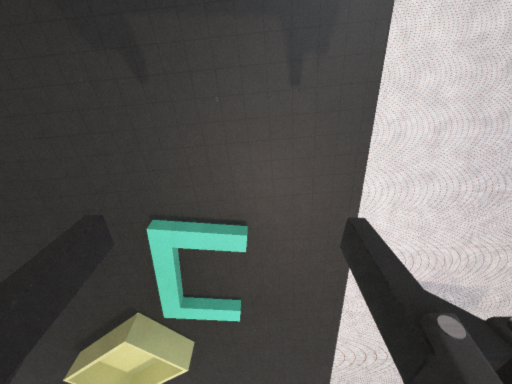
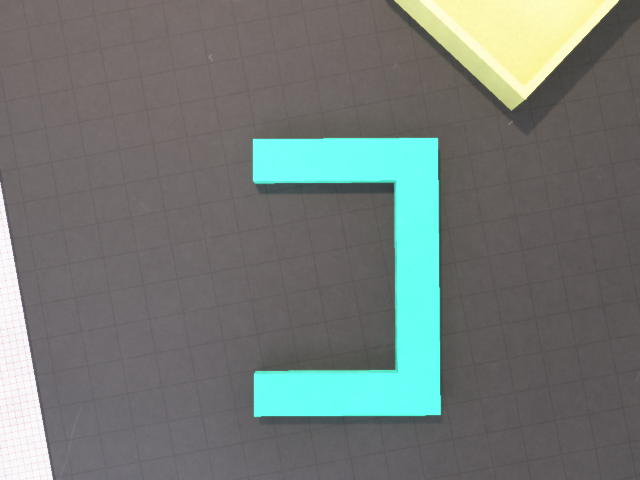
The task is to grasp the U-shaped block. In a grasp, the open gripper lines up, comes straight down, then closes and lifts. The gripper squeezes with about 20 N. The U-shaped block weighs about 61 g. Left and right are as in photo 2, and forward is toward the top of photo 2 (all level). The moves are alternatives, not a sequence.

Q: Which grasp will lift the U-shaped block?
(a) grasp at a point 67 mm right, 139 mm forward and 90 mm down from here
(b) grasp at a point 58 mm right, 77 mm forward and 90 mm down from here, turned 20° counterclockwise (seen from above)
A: (a)

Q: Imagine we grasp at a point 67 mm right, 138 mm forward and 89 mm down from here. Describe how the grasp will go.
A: It's held firmly, and lifts cleanly.

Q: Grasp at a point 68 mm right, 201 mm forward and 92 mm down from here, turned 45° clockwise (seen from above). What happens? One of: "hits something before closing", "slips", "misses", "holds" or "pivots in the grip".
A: slips

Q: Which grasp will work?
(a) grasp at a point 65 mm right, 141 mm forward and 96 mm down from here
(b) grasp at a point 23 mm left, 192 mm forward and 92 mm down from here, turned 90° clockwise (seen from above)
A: (a)

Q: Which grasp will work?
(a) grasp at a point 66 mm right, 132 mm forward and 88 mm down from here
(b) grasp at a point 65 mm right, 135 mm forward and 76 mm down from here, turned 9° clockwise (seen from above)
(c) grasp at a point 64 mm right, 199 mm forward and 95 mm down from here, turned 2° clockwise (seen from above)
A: (a)
